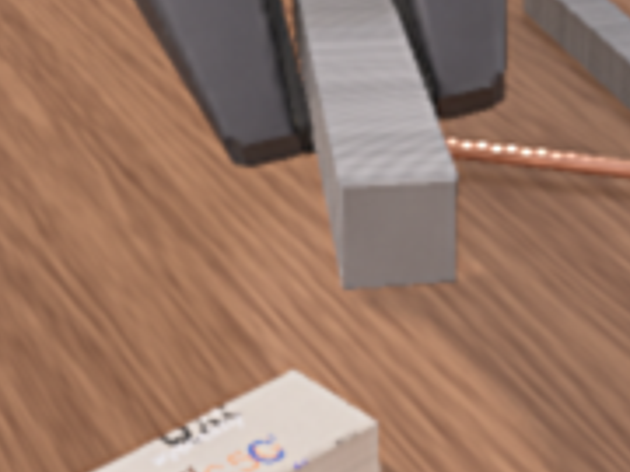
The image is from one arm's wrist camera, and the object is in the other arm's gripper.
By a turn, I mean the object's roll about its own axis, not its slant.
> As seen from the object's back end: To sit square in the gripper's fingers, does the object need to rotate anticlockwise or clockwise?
clockwise
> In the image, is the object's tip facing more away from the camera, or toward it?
toward
